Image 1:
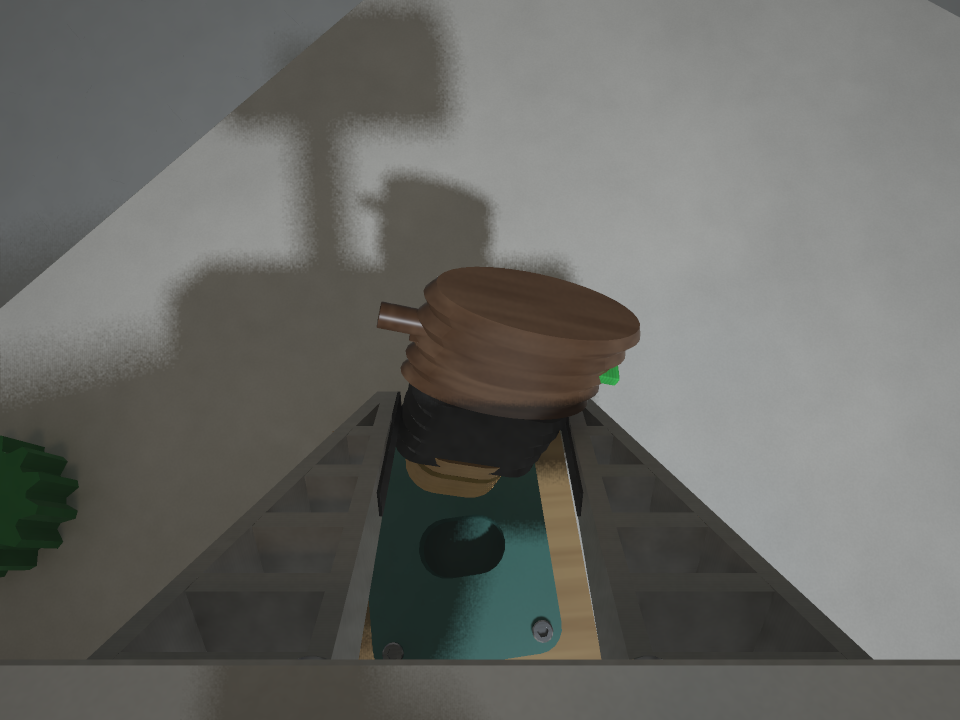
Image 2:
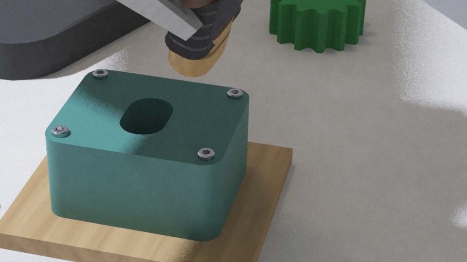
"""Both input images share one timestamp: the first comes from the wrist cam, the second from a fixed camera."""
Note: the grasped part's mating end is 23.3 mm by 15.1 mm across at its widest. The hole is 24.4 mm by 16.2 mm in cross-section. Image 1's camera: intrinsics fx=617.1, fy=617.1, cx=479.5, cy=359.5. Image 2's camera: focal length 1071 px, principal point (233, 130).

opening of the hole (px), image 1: (462, 546)
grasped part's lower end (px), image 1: (451, 467)
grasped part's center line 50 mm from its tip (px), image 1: (513, 355)
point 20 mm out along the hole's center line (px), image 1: (459, 543)
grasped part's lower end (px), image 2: (196, 52)
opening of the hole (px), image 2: (146, 115)
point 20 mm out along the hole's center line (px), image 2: (145, 65)
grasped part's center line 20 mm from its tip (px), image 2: (206, 12)
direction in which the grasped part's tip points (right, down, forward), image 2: [-0.18, 0.58, 0.79]
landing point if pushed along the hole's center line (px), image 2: (195, 124)
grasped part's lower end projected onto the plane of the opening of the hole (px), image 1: (456, 482)

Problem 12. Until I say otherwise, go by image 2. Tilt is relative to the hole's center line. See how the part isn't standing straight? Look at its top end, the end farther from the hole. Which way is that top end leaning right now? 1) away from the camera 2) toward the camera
2

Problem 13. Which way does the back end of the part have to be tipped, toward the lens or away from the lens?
Away from the lens

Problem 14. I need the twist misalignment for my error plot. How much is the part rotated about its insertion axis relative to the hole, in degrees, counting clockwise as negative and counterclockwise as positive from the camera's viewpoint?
-12.2°

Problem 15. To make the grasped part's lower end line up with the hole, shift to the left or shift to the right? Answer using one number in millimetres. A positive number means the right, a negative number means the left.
-17

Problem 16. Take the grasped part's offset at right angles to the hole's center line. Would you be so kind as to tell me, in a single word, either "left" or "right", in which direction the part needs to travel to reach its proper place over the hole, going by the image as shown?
left

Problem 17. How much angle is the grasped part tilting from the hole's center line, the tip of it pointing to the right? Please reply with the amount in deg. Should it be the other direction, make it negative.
-8.0

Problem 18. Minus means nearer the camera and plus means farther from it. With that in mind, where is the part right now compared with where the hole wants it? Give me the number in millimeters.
-6 mm

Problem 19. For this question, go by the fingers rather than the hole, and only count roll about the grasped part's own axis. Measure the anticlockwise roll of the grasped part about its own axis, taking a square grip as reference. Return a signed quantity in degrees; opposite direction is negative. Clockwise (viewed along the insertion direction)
-2.1
